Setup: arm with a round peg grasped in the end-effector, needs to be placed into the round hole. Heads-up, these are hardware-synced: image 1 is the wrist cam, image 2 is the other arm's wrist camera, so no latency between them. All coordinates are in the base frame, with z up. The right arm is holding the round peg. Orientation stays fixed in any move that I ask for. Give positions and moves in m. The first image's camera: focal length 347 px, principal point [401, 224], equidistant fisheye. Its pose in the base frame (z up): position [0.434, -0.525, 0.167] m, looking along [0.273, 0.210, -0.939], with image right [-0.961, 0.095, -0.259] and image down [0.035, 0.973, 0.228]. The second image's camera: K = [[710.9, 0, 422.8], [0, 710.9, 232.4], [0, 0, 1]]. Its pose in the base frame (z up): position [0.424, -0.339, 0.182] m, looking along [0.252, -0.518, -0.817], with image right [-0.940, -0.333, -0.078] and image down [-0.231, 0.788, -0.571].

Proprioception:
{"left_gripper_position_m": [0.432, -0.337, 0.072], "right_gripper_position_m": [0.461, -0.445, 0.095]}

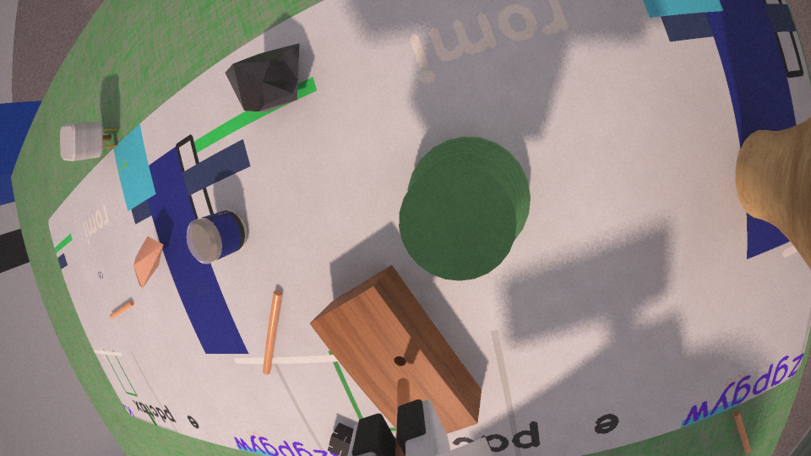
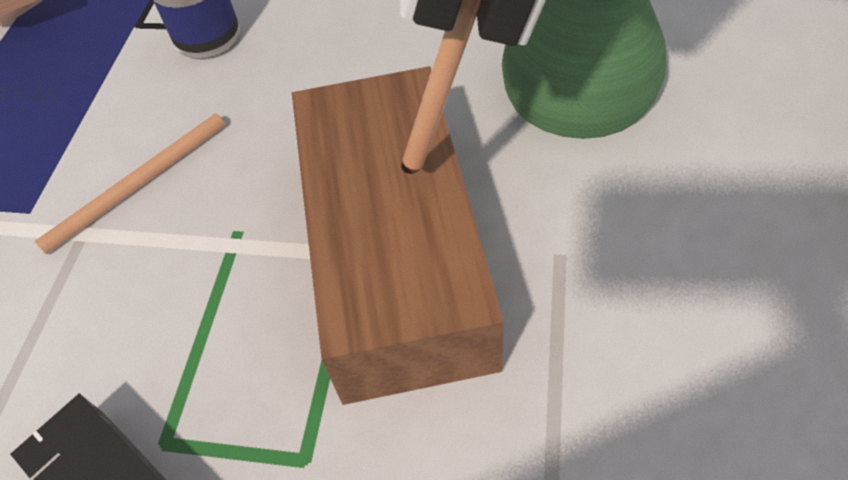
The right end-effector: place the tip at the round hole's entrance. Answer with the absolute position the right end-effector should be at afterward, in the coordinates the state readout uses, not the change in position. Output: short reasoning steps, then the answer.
Now at [0.461, -0.445, 0.095]
Move by [0.003, -0.005, -0.008]
x: 0.461 + 0.003 = 0.464
y: -0.445 - 0.005 = -0.450
z: 0.095 - 0.008 = 0.087
Answer: [0.464, -0.450, 0.087]
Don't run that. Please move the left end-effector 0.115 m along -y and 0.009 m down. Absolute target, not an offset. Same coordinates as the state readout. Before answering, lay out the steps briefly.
Now at [0.432, -0.337, 0.072]
Move by [0.000, -0.115, -0.009]
x: 0.432 + 0.000 = 0.432
y: -0.337 - 0.115 = -0.452
z: 0.072 - 0.009 = 0.063
Answer: [0.432, -0.452, 0.063]
